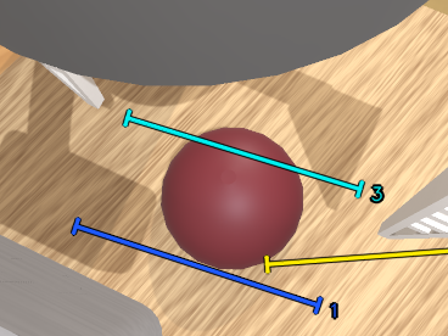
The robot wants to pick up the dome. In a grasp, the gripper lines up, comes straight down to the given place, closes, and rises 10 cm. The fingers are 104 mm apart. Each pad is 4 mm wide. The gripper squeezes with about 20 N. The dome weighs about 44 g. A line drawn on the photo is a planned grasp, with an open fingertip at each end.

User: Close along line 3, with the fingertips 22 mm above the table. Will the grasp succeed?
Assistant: No.
